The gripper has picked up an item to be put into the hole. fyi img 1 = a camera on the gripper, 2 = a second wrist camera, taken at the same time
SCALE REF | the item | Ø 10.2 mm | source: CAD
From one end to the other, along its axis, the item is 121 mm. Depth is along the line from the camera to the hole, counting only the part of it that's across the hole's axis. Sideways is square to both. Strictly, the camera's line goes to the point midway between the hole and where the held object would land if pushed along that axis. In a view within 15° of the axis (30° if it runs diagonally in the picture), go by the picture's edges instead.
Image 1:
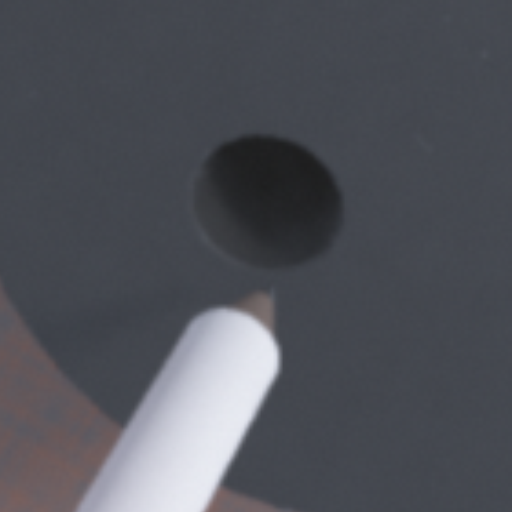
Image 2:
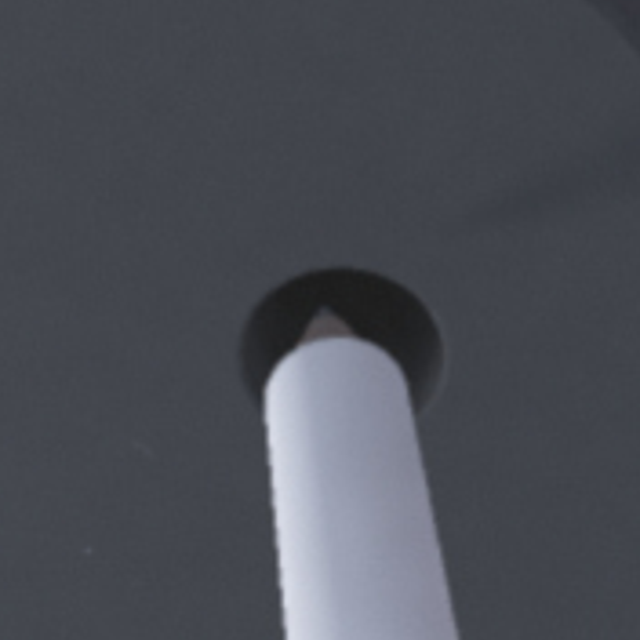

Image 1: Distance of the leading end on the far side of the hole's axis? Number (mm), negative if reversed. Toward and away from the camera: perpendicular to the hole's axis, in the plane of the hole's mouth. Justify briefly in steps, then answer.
Image 1: leading end at [267, 288], hole at [265, 204]
Image 2: leading end at [324, 313], hole at [342, 359]
Let g be the gap along the axis, d the offset away from image 1's camera, and s the offset to the right in image 1
s ≈ 3.4 mm
In image 1 it looks 8.4 mm out along the axis: 0.52 g + 0.85 d - 0.01 s = 8.4
In image 2 it looks -3.5 mm out along the axis: 0.5 g - 0.84 d - 0.21 s = -3.5
Solving: g = 5.5 mm, d = 6.6 mm
Final answer: +6.6
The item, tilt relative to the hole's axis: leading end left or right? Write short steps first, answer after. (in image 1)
Leading end at [267, 288]
30 mm back along its center line: [177, 446]
If it were straight, that would be at [211, 451]
The difference has a component of 34.4 px left
At about 10.3 px/mm, that's 34.4 / 10.3 = 3.3 mm
Its rear end leans asin(3.3 / 30) = 6° that way, so its leading end points right
Final answer: right
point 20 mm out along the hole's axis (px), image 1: [228, 301]
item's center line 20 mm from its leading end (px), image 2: [344, 453]
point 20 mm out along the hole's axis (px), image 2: [332, 495]
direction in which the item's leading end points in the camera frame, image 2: [-0.11, -0.52, 0.85]
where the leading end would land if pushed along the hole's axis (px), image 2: [327, 280]
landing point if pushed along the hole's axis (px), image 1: [276, 263]
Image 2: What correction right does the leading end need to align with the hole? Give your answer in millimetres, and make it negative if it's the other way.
+1.8
